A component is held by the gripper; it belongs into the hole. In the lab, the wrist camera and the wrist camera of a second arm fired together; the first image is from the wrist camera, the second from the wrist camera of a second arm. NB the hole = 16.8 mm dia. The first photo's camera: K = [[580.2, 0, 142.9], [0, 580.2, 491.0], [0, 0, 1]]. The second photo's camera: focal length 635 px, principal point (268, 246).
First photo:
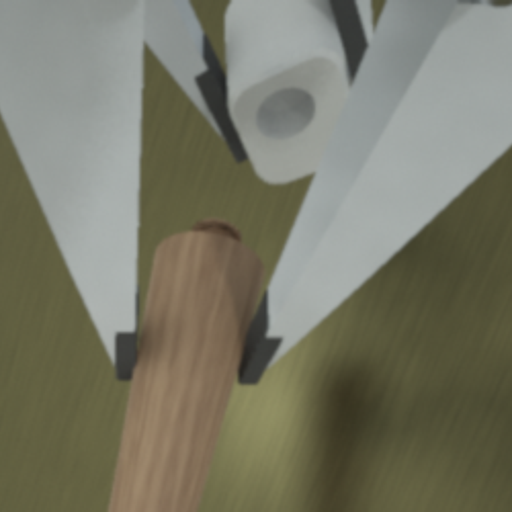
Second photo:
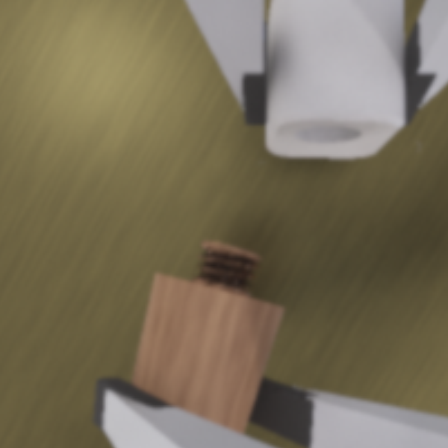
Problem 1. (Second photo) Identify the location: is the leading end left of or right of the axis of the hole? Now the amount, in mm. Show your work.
Leading end at (232, 249), hole at (327, 135)
Gap along the axis ≈ 28.7 mm
Pushed straight in, it lands at (233, 136)
Its miss has a component of 94.5 px left
Scale that way ≈ 3.95 px/mm
Offset = 94.5 / 3.95 = 23.9 mm
Answer: 23.9 mm left
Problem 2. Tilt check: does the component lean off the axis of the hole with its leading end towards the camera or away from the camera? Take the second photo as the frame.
Away
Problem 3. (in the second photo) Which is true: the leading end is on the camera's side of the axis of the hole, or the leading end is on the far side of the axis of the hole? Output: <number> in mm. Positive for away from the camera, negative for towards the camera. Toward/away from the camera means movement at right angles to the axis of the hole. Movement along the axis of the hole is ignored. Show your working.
The second photo: leading end at (232, 249), hole at (327, 135)
The first photo: leading end at (216, 233), hole at (285, 114)
Let g be the gap along the axis, d the offset away from the second photo's camera, and s the offset to the right in the second photo
s ≈ -23.9 mm
In the second photo it looks 27.8 mm out along the axis: 0.97 g + 0.25 d + 0.02 s = 27.8
In the first photo it looks 25.8 mm out along the axis: 0.68 g + 0.71 d - 0.21 s = 25.8
Solving: g = 28.7 mm, d = 1.8 mm
Answer: +1.8
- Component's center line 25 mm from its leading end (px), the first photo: (199, 310)
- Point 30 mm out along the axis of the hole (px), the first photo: (292, 200)
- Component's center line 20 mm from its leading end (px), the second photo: (210, 326)
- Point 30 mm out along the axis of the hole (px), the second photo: (327, 254)
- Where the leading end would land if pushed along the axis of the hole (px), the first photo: (214, 156)
